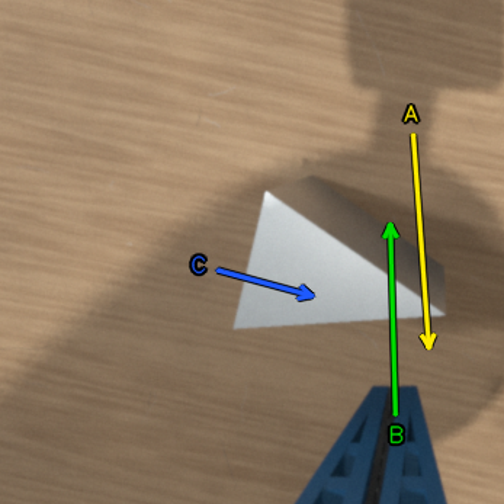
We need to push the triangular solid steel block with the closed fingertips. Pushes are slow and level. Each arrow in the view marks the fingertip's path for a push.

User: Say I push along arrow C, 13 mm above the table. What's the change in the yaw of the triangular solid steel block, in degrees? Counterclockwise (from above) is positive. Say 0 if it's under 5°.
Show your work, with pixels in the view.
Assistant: The push goes from (218, 270) to (311, 295).
In the view, it goes mostly right.
The center of mass is at (334, 256). Projected to the push's height, it's at (339, 250).
The push's line passes below the center of mass.
Pushing right, below the center of mass, turns it counterclockwise.
Answer: 34
